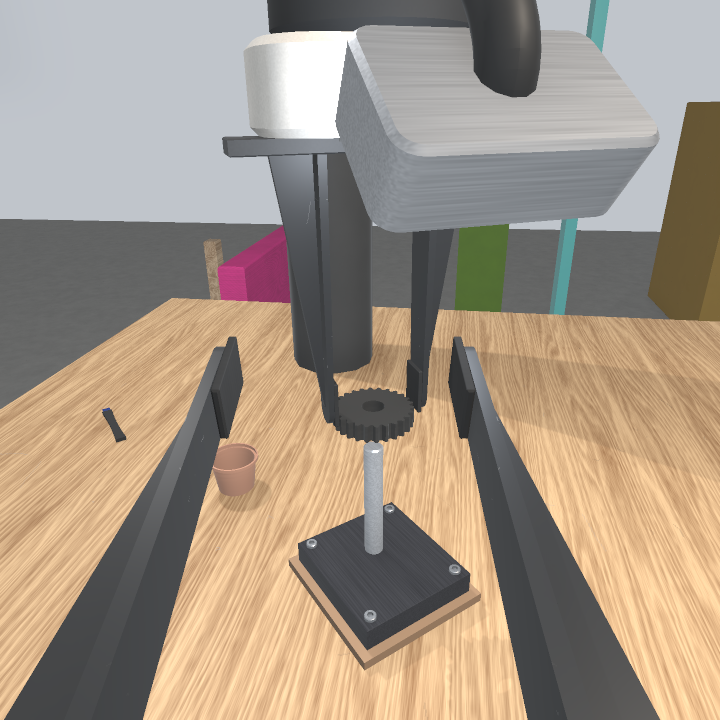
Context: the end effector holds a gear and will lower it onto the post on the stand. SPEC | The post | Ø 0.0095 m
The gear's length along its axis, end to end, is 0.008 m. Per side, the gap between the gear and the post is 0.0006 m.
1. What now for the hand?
It's lined up and straight, so slide it straight on.

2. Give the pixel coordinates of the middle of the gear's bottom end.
(373, 421)

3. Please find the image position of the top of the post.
(373, 445)

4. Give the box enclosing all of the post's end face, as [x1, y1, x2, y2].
[364, 441, 381, 450]

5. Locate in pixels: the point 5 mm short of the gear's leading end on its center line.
(373, 411)

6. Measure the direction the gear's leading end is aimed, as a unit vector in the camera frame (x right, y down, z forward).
[0.01, 0.91, 0.41]

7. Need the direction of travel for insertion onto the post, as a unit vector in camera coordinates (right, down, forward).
[0.01, 0.91, 0.41]

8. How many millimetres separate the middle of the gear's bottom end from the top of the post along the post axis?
13.7 mm
